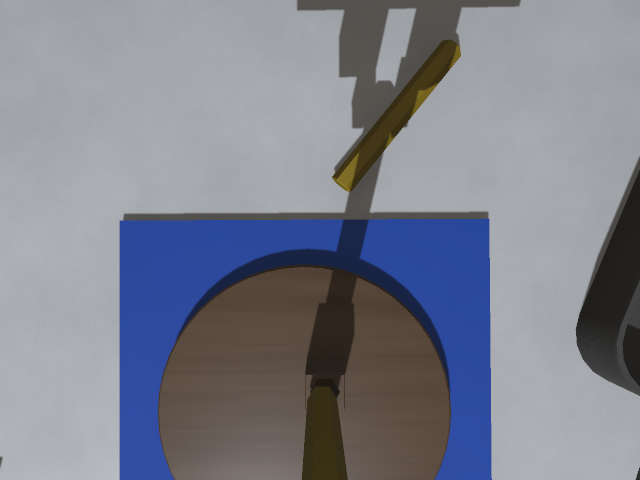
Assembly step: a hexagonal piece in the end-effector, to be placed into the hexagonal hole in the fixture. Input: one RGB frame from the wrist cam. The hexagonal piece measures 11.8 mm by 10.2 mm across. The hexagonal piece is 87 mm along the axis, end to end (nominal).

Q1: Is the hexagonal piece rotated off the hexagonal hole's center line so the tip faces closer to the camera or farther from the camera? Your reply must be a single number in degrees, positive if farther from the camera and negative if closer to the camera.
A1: 1.3
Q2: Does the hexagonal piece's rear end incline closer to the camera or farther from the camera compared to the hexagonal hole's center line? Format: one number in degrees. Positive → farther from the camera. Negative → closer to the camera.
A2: -1.3
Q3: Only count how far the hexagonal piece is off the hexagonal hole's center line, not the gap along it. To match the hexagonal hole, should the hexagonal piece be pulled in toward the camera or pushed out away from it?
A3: Pulled in
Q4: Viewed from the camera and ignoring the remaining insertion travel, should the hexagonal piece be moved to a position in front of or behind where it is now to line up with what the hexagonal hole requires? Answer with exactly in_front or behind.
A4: in_front
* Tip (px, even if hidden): (322, 398)
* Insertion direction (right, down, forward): [0.00, 0.01, 1.00]
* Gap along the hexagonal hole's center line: 3 mm
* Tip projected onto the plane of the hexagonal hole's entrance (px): (322, 396)
